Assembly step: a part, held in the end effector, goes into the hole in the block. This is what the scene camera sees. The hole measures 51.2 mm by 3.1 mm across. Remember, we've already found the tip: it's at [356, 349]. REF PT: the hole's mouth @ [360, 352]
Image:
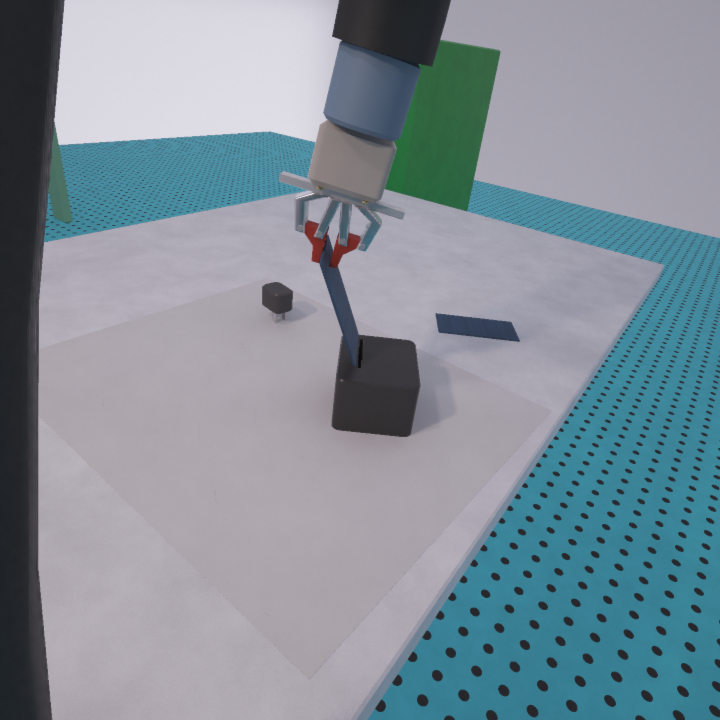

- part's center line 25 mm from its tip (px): [348, 326]
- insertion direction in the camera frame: [-0.10, 0.85, 0.51]
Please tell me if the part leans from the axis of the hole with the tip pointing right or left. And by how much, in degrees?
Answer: 19.8° right
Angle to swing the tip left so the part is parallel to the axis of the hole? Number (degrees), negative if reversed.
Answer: 19.8
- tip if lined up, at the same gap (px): [361, 348]
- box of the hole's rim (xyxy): [357, 338, 363, 368]
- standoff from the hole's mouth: 4.9 mm
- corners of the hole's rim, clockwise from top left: [359, 338], [363, 339], [361, 368], [357, 367]
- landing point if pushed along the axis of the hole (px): [355, 354]
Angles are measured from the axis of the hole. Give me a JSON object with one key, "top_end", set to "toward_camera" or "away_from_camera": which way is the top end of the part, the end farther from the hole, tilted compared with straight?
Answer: {"top_end": "toward_camera"}
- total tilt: 20.9°
